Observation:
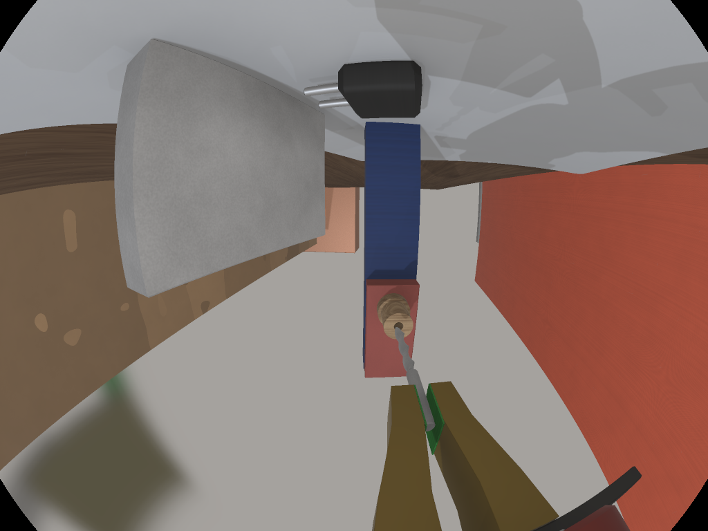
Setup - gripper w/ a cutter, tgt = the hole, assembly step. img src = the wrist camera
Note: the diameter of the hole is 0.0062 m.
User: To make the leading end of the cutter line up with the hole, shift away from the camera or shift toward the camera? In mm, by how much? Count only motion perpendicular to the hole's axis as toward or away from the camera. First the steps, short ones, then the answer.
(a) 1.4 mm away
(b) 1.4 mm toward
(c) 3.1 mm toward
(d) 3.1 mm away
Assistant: Leading end at [398, 330], hole at [398, 326]
Gap along the axis ≈ 9.5 mm
Pushed straight in, it lands at [396, 322]
Its miss has a component of 4.2 px toward the camera
Scale that way ≈ 1.35 px/mm
Offset = 4.2 / 1.35 = 3.1 mm
So: d
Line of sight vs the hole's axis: 30°
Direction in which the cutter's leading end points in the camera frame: [0.00, -0.26, 0.96]
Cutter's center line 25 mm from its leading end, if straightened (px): [405, 353]
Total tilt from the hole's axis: 0°
